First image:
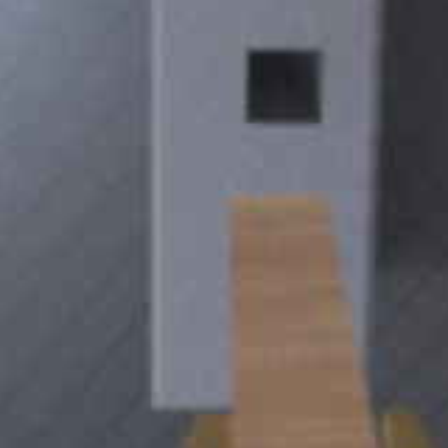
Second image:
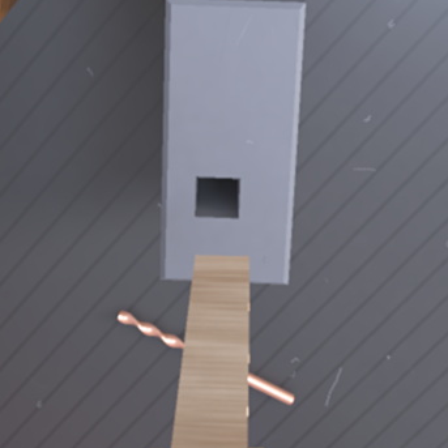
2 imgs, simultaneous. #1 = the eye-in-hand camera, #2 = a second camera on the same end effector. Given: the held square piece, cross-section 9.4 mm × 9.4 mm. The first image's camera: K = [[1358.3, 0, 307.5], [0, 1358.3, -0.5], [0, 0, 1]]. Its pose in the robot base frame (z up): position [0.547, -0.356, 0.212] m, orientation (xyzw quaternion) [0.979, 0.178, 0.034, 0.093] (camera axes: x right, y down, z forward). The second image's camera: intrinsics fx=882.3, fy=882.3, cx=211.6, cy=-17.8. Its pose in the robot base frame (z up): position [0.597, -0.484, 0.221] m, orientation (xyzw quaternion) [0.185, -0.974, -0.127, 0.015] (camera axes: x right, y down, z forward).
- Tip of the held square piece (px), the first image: (277, 238)
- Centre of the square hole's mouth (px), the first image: (284, 86)
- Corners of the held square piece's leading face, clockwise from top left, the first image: (228, 195), (324, 192), (325, 281), (230, 284)
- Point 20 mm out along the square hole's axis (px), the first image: (287, 133)
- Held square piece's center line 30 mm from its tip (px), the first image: (293, 389)
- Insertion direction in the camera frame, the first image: [-0.03, -0.19, 0.98]
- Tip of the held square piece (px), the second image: (222, 279)
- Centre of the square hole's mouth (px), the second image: (217, 197)
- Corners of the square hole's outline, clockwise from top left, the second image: (195, 176), (240, 178), (238, 218), (194, 217)
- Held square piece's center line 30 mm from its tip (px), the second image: (214, 397)
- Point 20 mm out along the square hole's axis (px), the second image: (216, 247)
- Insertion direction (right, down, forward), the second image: [0.02, -0.25, 0.97]
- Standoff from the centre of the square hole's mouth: 0.0385 m
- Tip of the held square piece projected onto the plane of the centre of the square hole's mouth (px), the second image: (223, 176)
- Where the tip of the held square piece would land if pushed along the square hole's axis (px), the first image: (274, 126)

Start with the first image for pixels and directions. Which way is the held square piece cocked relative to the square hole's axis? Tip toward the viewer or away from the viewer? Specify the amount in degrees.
Toward, 1.4 degrees

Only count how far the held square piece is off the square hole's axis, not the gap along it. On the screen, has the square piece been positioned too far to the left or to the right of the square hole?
It has been positioned too far to the left.

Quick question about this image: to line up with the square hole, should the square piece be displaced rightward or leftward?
It should be displaced rightward.

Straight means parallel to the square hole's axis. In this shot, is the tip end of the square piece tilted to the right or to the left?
It's tilted to the left.

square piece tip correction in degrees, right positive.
1.7

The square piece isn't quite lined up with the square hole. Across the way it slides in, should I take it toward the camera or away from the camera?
toward

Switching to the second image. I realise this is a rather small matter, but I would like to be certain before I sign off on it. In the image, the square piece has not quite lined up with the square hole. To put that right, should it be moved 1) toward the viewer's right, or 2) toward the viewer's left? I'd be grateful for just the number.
2

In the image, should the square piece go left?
Yes

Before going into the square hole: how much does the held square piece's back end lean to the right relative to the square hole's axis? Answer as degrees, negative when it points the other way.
-1.7

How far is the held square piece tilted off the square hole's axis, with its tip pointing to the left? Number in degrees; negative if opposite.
-1.7
